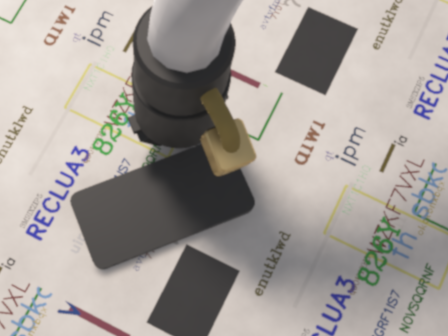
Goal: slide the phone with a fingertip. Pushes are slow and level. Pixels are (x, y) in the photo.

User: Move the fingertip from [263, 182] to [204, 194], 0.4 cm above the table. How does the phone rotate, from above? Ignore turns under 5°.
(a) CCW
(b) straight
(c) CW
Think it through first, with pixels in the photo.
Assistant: In the photo, it goes mostly left.
The center of mass is at [162, 202].
The push's line passes through the center of mass.
Pushing left, through the center of mass, slides it with almost no turn.
Answer: b
